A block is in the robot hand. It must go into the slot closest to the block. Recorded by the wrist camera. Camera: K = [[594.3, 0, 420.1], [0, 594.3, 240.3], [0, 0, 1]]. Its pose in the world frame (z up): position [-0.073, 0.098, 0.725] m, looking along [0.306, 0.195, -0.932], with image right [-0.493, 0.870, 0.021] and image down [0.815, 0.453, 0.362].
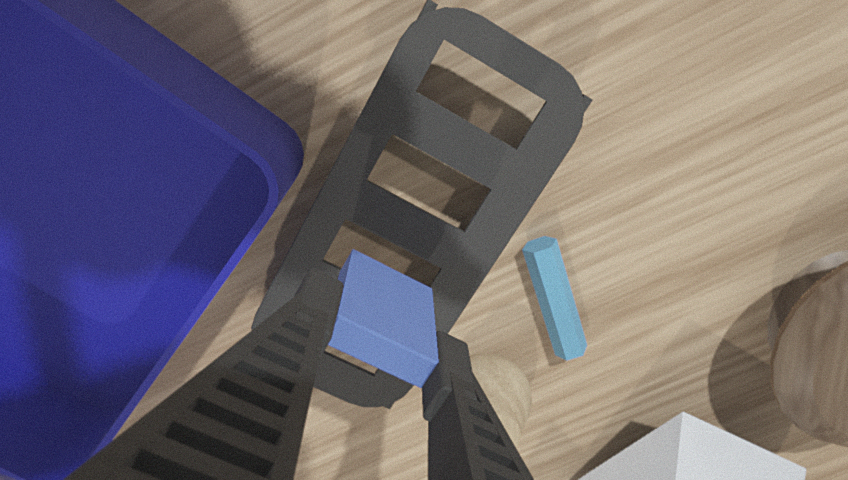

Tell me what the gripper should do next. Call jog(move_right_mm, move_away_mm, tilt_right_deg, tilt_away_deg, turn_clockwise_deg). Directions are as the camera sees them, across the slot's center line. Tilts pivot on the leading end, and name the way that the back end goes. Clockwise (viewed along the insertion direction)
jog(-1.6, 0.2, 0, 0, 0)
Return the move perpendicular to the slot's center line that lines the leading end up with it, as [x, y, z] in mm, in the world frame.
[0.9, -1.4, 0.0]
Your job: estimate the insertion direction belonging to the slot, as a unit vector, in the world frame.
[0.00, 0.00, -1.00]
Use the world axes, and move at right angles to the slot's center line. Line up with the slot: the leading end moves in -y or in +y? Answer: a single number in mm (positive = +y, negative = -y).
-1
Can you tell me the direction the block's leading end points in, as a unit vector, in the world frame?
[0.00, 0.00, -1.00]
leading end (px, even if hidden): [386, 279]
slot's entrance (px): [382, 264]
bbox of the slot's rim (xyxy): [322, 218, 442, 308]
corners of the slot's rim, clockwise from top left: [345, 218], [442, 268], [417, 308], [322, 261]
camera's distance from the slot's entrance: 19.3 cm
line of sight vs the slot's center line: 24°
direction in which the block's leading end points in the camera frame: [-0.02, -0.36, 0.93]
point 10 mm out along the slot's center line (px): [381, 277]
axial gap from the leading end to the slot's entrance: 11 mm
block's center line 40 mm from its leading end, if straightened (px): [380, 349]
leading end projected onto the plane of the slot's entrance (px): [387, 264]
